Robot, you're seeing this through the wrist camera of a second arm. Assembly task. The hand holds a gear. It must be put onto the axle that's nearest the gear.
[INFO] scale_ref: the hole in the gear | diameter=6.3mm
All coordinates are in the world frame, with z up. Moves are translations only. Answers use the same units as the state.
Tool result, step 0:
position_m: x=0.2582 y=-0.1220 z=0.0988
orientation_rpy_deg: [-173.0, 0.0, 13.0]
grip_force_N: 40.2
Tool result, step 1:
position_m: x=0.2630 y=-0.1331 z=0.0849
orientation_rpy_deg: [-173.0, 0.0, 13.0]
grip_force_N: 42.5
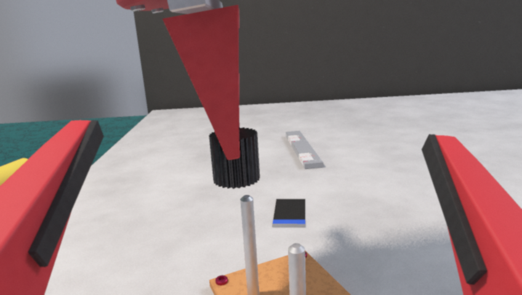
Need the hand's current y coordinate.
-0.1331 m
